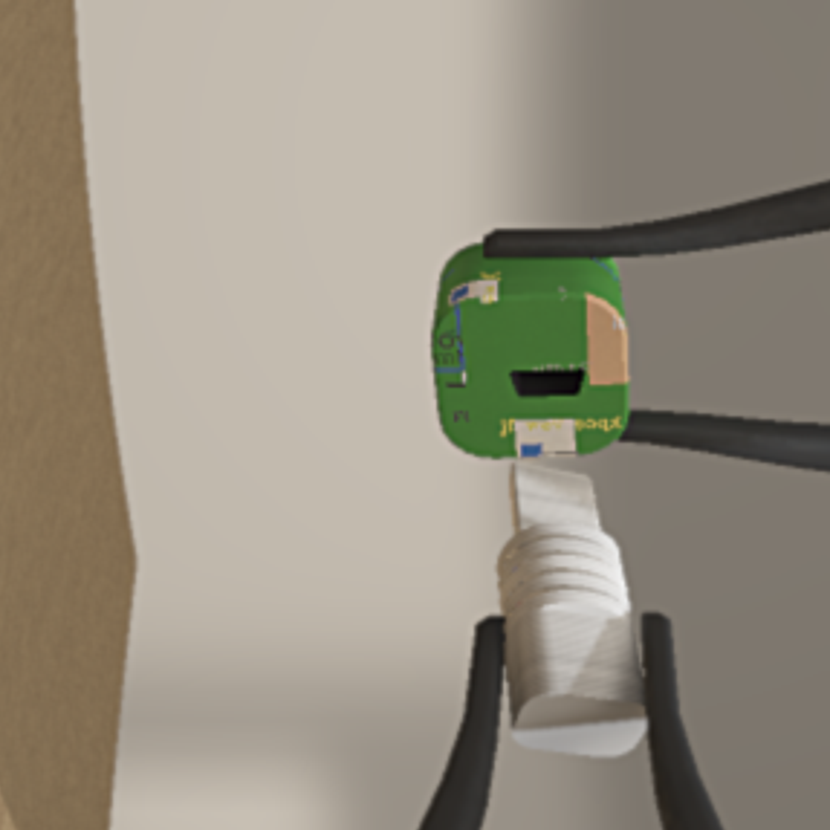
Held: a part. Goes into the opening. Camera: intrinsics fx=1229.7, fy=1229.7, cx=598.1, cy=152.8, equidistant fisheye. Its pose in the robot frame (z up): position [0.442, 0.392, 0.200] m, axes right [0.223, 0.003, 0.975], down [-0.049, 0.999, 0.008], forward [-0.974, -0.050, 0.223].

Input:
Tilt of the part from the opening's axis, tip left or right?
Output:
Left
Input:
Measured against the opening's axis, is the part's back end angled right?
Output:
Yes
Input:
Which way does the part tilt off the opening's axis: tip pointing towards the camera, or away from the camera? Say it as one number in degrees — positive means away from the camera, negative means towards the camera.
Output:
-3
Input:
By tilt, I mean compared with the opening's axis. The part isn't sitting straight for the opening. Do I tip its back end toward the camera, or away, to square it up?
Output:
Toward
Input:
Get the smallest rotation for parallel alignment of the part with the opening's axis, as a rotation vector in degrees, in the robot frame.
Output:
[-2, 4, -2]
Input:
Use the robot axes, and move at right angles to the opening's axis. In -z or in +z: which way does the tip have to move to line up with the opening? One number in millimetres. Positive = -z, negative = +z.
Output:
-0.5
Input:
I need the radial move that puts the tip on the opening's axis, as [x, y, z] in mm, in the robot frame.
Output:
[0.0, 0.3, 0.5]
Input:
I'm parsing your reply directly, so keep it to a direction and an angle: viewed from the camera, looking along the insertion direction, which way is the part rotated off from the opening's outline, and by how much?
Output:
clockwise 21°
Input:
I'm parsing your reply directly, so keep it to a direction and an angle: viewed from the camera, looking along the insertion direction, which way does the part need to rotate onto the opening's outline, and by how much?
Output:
counterclockwise 21°
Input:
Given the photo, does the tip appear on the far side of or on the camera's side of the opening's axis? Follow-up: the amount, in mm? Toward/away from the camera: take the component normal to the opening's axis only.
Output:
0.3 mm to the camera's side
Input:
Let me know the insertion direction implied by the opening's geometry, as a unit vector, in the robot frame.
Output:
[-0.89, -0.42, 0.16]
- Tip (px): x=546, y=481
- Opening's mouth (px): x=548, y=383
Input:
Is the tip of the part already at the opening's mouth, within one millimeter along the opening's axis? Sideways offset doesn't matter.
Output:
No
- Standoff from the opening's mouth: 24.5 mm
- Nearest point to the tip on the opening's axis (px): x=549, y=483
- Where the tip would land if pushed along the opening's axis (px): x=544, y=381
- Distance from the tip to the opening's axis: 0.5 mm
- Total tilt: 5 degrees
